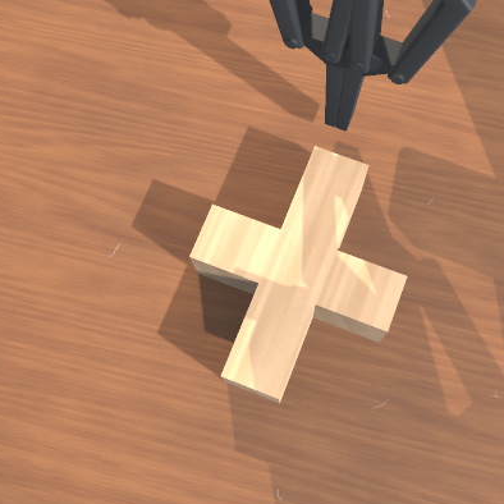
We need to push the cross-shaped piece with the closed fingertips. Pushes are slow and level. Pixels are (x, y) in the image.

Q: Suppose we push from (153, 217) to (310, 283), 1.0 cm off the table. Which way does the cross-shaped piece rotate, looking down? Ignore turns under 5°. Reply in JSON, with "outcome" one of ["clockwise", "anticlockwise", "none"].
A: {"outcome": "none"}

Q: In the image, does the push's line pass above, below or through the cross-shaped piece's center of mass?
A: Through it

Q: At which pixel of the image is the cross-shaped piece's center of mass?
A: (297, 274)

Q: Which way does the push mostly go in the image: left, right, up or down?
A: right
